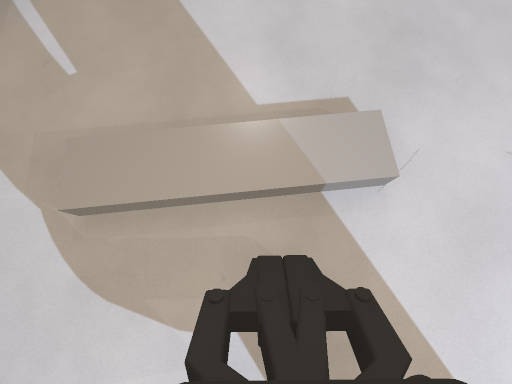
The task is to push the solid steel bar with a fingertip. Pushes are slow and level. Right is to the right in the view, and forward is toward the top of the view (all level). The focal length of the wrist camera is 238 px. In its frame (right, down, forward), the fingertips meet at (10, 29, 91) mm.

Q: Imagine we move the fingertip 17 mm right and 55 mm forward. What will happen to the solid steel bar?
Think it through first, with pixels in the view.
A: The push goes from (281, 267) to (316, 137).
In the view, it goes mostly up.
The center of mass is at (230, 162).
The push's line passes right of the center of mass.
Pushing up, right of the center of mass, turns it counterclockwise.
Answer: It slides, and turns counterclockwise by about 20° (seen from above).
